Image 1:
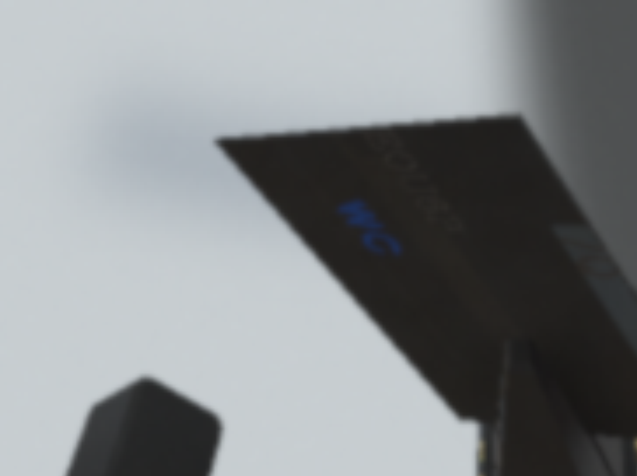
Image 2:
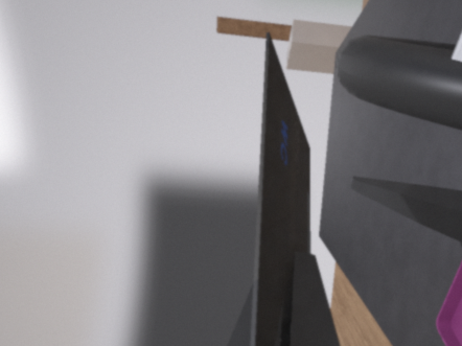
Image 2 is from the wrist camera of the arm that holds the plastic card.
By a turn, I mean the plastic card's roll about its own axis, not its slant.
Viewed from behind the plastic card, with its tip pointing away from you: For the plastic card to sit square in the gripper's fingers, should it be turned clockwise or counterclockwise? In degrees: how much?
16° clockwise

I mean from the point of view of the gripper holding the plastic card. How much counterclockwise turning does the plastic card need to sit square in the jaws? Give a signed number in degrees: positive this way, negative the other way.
-16

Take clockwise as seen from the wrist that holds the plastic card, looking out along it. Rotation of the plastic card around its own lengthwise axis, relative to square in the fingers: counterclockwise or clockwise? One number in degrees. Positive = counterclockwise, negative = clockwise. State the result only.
16

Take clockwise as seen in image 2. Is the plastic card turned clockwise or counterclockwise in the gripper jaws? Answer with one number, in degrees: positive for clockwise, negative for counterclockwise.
-16
